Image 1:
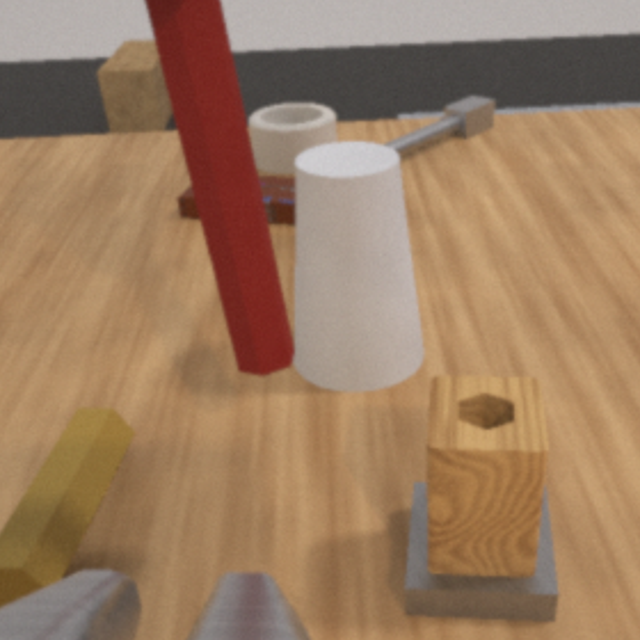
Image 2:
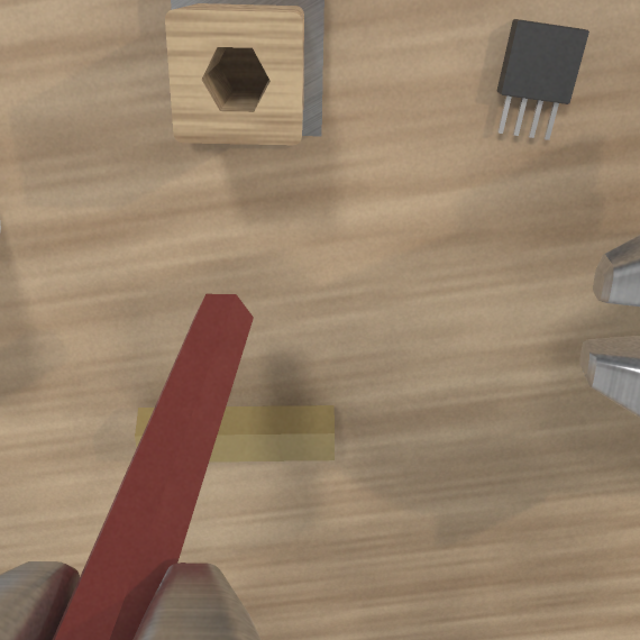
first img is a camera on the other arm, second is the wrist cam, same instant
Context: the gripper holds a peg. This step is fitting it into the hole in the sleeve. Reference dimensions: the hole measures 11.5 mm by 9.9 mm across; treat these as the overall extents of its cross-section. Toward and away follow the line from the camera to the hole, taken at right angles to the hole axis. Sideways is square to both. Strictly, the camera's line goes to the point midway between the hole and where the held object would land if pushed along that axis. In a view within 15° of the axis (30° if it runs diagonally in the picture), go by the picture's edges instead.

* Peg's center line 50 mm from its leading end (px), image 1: (199, 70)
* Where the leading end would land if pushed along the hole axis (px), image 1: (272, 396)

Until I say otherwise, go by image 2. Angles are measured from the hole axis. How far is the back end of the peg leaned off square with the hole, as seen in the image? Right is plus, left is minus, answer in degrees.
-3°

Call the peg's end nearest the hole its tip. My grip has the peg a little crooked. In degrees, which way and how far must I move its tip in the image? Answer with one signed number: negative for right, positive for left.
3°
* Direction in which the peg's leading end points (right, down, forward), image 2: [0.08, -0.58, 0.81]

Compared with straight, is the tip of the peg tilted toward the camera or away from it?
The tip is tilted 8° toward the camera.
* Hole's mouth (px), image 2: (235, 80)
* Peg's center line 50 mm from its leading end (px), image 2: (152, 508)
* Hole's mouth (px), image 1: (486, 410)
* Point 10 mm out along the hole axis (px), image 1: (488, 364)
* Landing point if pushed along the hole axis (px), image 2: (228, 301)

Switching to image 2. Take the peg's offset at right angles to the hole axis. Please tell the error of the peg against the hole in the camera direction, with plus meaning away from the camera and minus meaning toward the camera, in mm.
+37.8 mm

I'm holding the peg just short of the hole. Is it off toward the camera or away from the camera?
It's off away from the camera.

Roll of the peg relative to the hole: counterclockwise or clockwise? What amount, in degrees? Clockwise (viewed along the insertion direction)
Counterclockwise, 3°
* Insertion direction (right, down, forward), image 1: [0.02, 0.82, 0.57]
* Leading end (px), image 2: (224, 316)
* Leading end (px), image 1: (267, 362)
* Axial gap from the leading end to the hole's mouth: 7.5 mm
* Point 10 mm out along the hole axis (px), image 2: (230, 88)

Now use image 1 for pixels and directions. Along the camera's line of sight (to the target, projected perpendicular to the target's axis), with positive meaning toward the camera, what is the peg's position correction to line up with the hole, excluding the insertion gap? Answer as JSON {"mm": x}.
{"mm": 7.6}

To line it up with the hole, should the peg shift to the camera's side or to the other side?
the camera's side
